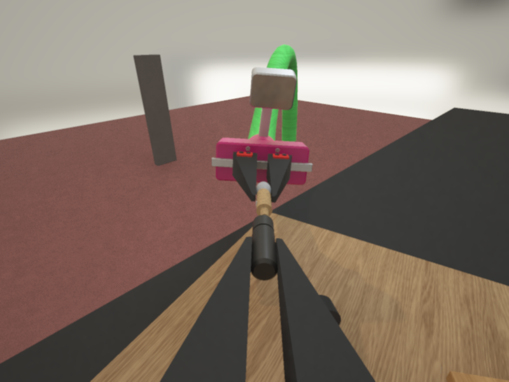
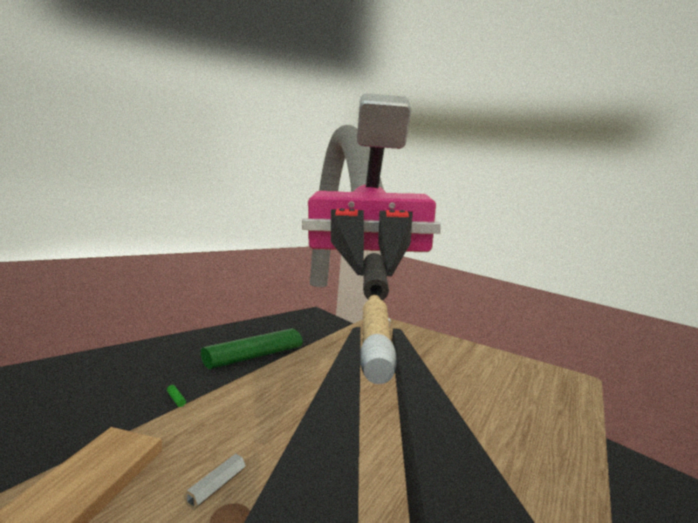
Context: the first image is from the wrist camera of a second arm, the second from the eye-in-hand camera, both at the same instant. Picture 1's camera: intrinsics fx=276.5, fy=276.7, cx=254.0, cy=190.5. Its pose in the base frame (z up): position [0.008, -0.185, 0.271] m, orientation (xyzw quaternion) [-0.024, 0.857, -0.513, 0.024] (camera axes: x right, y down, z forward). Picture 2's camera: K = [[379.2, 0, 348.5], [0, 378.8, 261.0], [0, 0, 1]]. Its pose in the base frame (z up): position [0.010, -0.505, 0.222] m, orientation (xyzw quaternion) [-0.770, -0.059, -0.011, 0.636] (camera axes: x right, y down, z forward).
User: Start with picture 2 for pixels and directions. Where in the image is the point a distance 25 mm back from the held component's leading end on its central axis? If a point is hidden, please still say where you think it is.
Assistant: (375, 325)
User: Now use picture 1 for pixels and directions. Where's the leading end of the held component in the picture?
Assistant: (264, 217)
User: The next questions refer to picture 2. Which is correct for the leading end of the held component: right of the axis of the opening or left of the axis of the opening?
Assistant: Left
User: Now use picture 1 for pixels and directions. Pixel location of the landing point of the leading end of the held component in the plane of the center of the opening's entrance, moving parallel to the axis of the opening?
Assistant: (264, 225)
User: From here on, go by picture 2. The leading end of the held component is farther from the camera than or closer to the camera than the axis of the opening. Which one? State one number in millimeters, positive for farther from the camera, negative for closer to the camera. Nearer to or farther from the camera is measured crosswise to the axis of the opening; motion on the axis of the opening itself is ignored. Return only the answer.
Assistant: 1
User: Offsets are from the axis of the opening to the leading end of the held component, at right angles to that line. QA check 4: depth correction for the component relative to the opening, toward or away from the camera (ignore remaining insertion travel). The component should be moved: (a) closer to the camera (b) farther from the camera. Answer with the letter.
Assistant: a
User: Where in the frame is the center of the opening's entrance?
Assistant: (376, 290)
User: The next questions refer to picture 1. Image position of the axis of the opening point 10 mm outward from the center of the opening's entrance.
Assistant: (262, 216)
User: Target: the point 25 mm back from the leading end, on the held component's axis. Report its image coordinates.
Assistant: (263, 202)
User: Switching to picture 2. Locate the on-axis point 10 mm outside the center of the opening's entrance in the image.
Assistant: (376, 298)
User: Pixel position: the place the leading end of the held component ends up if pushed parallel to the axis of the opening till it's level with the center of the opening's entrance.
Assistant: (373, 292)
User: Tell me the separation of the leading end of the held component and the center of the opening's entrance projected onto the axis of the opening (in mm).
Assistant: 10
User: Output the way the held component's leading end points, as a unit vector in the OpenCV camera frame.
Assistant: [0.04, -0.31, 0.95]
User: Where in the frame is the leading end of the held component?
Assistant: (374, 300)
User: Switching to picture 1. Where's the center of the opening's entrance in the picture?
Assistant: (263, 223)
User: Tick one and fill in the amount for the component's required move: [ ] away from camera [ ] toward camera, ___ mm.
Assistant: Toward camera, 1 mm
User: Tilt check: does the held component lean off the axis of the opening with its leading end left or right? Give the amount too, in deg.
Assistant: 0.0°
